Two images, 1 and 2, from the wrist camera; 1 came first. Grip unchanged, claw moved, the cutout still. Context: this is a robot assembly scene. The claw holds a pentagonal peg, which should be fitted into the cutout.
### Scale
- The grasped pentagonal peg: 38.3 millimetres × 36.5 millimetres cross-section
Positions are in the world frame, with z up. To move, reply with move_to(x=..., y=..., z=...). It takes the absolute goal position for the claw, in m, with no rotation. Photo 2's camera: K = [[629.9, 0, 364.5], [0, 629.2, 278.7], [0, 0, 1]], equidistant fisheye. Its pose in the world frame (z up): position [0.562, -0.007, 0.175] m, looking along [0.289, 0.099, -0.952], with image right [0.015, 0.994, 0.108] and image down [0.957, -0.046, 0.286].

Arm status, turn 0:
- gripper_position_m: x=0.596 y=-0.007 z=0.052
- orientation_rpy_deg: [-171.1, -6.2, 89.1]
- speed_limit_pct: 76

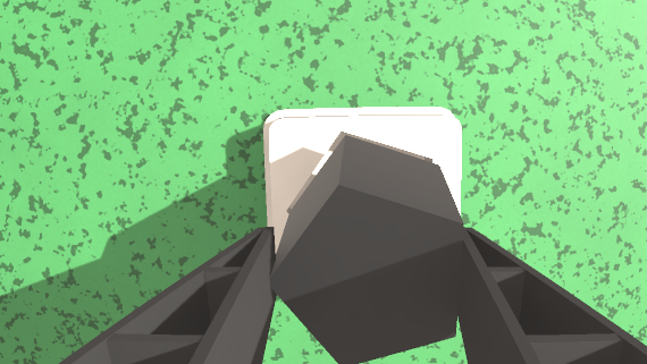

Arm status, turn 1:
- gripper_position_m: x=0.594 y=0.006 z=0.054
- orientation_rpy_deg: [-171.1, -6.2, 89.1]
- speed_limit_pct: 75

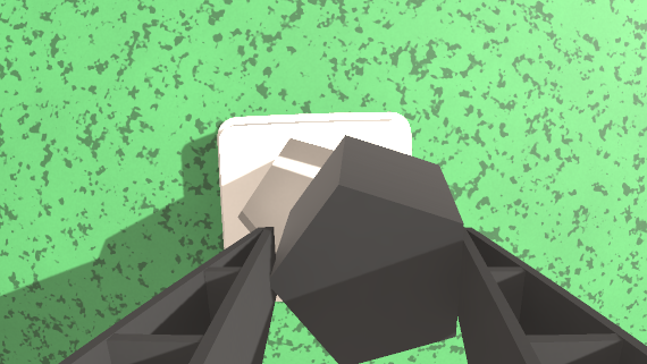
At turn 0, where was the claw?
x=0.596 y=-0.007 z=0.052

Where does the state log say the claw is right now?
x=0.594 y=0.006 z=0.054
